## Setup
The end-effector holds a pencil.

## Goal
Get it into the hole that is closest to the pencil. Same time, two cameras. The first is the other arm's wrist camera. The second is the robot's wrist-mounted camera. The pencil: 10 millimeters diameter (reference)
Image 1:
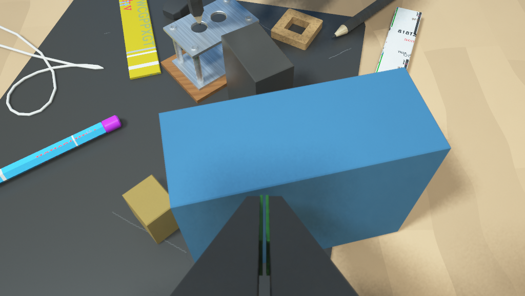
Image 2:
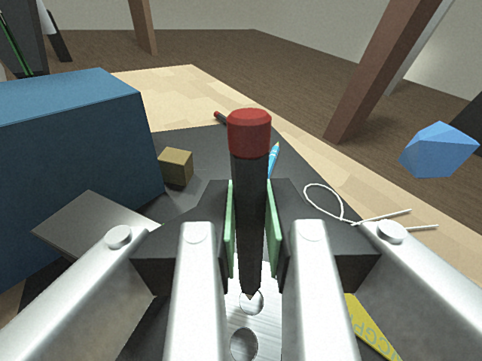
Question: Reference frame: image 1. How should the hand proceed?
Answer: Tilt the pencil's top 2° right and 13° away from the camera, pivoting on its bottom. Shift the pencil 0.8 mm left and 0.9 mm away from the camera. Then guide it straight in.
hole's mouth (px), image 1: [199, 26]
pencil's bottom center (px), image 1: [200, 24]
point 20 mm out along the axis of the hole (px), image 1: [195, 4]
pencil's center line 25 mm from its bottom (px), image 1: [194, 2]
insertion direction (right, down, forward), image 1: [0.01, 0.55, 0.83]
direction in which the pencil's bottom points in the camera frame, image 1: [0.00, 0.35, 0.94]
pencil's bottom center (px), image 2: [249, 299]
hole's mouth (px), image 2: [251, 300]
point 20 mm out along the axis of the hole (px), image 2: [258, 289]
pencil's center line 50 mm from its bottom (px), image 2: [249, 235]
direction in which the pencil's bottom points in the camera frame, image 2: [0.03, 0.81, 0.59]
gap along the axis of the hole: 2.4 mm
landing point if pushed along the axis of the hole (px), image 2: [249, 300]
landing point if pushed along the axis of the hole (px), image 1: [200, 27]
